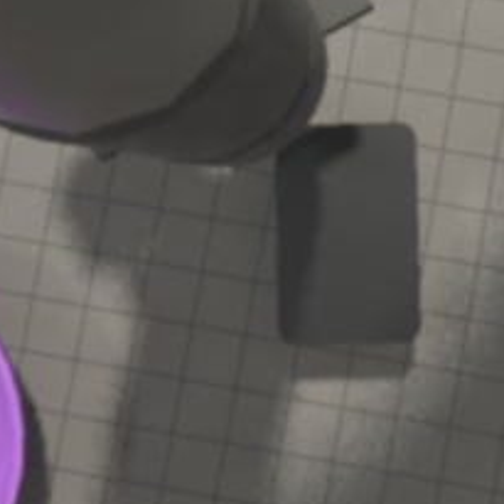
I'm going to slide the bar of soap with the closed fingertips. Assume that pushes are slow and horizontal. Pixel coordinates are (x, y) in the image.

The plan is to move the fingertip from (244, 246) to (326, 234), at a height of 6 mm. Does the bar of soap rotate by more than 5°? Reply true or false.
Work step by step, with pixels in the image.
In the image, it goes mostly right.
The center of mass is at (350, 231).
The push's line passes through the center of mass.
Pushing right, through the center of mass, slides it with almost no turn.
Answer: false
